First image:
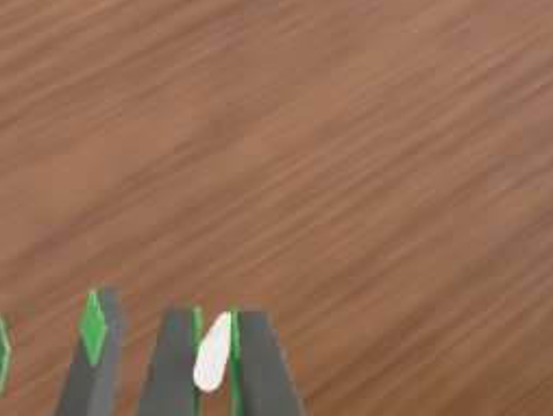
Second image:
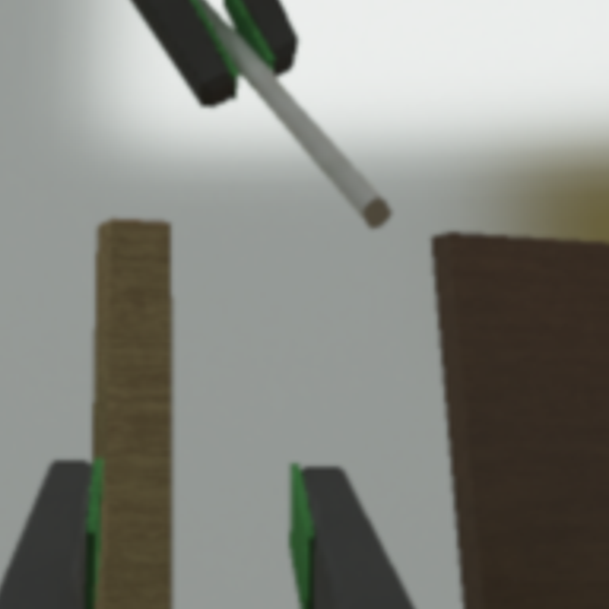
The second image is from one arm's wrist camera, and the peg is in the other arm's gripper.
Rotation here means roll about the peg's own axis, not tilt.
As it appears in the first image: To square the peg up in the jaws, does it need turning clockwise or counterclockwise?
counterclockwise

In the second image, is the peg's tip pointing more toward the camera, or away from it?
toward
